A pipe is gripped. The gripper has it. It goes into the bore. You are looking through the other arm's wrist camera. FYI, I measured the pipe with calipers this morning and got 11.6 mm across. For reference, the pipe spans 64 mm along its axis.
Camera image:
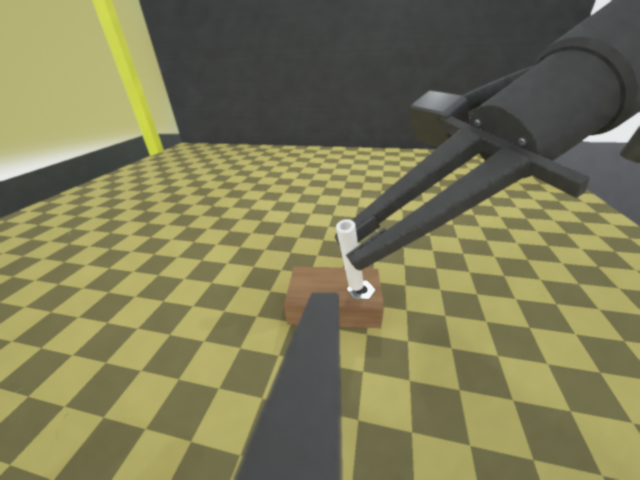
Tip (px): (356, 284)
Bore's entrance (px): (361, 289)
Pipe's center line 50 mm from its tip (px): (348, 241)
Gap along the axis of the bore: 5.0 mm
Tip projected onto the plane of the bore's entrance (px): (355, 288)
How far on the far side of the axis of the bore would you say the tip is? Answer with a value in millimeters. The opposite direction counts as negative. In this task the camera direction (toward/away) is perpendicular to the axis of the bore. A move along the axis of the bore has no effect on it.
0.1
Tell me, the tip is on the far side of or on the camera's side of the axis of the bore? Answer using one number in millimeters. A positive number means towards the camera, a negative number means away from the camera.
-0.1
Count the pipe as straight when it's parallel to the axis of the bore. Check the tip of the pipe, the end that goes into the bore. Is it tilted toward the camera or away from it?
Away from it
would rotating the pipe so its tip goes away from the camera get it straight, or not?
no
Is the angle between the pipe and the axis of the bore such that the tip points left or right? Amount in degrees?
Right, 7°
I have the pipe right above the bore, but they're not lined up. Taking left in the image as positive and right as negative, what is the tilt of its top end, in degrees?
7°
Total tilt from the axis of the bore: 15°
